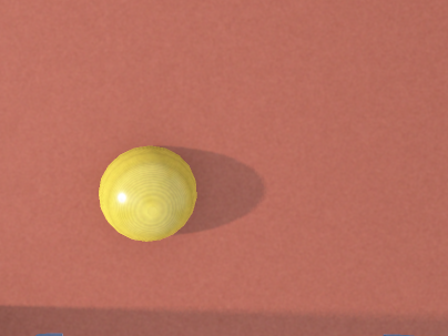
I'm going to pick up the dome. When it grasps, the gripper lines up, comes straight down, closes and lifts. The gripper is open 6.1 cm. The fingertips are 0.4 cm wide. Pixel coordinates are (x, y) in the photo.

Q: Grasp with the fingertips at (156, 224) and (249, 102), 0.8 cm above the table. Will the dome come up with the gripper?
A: No
